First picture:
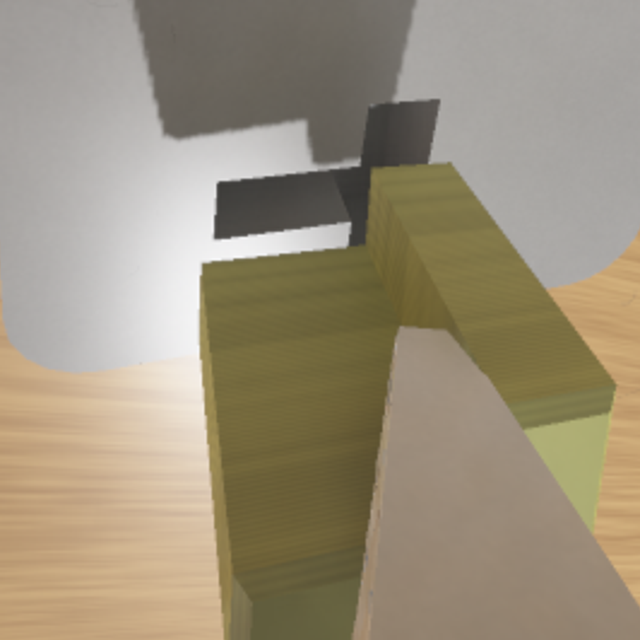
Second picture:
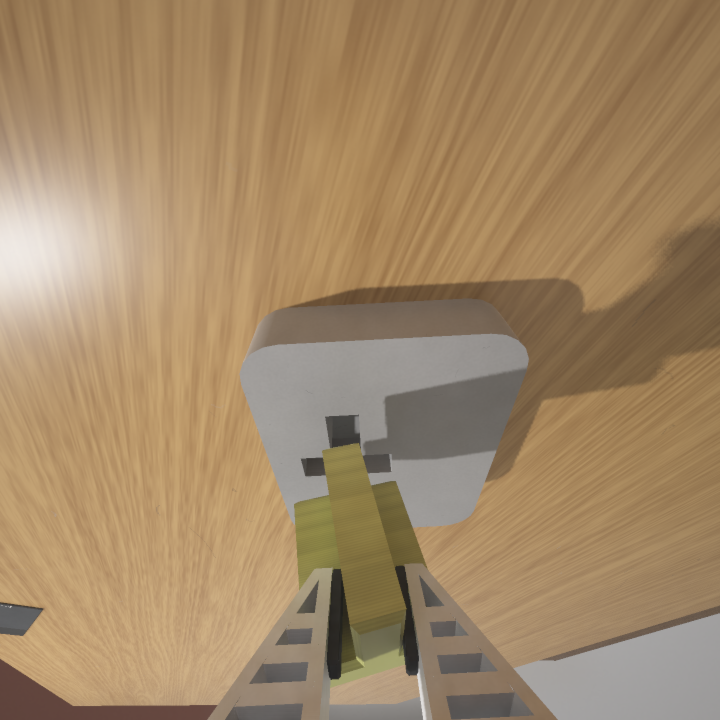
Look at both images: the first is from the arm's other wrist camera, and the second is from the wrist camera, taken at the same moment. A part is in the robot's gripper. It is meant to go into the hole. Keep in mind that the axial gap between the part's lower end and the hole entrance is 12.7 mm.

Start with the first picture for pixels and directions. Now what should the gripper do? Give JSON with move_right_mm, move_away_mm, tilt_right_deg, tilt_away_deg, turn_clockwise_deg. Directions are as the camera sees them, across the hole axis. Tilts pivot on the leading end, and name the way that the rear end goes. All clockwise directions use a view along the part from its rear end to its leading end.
{"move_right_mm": 3.3, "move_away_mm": 1.1, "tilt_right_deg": -1, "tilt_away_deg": 11, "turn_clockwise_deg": 0}
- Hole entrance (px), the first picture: (324, 198)
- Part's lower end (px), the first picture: (323, 277)
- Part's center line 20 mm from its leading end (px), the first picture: (368, 413)
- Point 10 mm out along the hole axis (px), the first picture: (345, 255)
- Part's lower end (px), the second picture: (344, 478)
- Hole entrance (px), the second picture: (345, 447)
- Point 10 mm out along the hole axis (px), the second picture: (345, 477)
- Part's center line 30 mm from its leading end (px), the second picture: (371, 609)
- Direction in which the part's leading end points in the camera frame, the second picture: [-0.22, -0.57, 0.79]
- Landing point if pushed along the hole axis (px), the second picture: (344, 440)
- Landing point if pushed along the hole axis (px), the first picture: (298, 202)
